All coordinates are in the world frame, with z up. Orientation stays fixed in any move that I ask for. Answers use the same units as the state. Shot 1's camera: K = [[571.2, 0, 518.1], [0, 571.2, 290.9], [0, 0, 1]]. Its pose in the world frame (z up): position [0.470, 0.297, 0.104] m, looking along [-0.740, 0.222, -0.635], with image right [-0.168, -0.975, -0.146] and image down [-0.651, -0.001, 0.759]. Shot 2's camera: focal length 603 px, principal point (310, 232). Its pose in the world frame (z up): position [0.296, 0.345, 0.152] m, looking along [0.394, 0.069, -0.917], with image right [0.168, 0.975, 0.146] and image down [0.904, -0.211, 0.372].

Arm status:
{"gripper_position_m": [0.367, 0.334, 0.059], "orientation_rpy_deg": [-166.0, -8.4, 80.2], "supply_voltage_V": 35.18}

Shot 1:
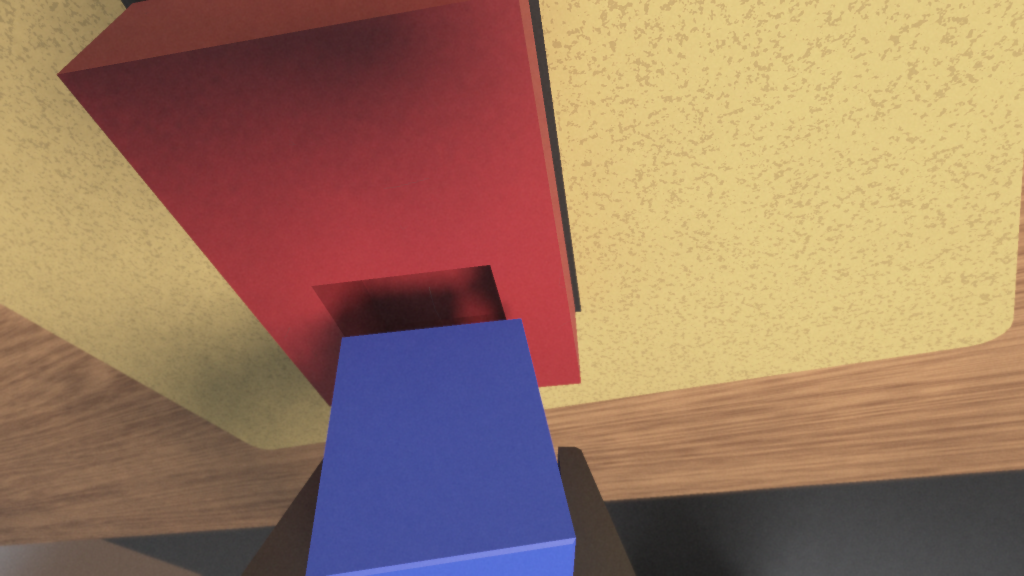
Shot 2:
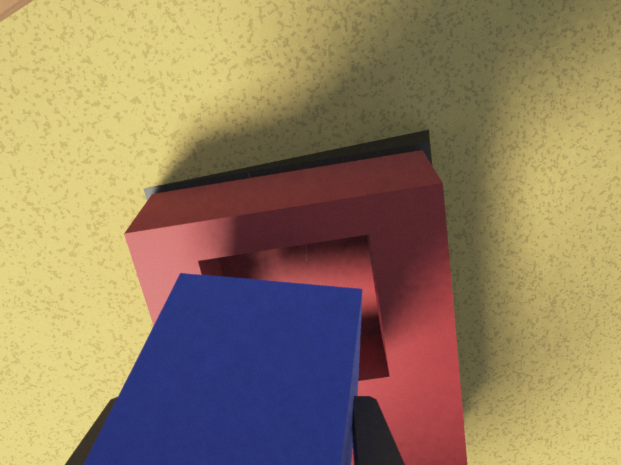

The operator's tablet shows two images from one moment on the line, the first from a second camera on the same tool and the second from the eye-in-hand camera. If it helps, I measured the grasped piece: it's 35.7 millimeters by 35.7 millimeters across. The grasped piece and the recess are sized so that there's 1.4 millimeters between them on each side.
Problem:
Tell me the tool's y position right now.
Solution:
0.334

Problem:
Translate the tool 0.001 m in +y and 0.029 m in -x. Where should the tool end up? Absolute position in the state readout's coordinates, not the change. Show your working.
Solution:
Now at [0.367, 0.334, 0.059]
Move by [-0.029, 0.001, 0.000]
x: 0.367 - 0.029 = 0.338
y: 0.334 + 0.001 = 0.335
z: 0.059 + 0.000 = 0.059
=> [0.338, 0.335, 0.059]

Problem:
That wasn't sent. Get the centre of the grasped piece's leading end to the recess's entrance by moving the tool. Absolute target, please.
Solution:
[0.371, 0.340, 0.046]
